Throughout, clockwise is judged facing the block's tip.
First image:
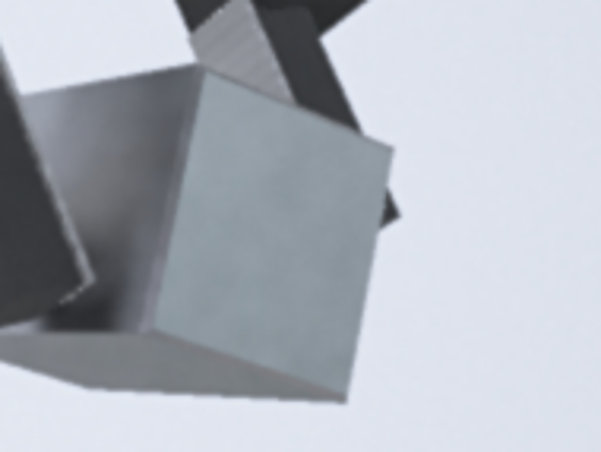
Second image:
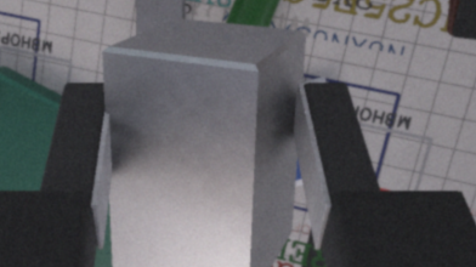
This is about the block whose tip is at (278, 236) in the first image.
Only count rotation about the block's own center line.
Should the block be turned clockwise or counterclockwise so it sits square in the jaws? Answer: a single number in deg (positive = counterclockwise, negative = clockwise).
+25
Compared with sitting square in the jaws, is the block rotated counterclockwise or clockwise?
Clockwise
